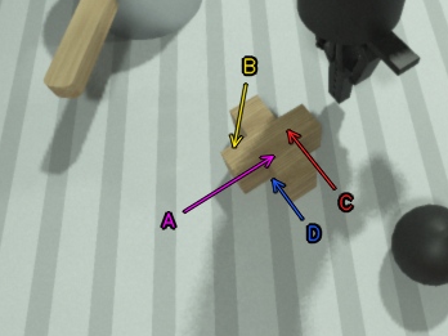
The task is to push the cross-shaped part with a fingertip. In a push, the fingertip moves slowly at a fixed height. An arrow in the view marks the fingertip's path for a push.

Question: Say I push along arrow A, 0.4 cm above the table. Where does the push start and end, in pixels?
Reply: From (184, 211) to (272, 156)

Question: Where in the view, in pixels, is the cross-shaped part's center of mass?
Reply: (273, 149)

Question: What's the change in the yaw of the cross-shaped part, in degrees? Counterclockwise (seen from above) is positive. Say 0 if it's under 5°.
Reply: 0
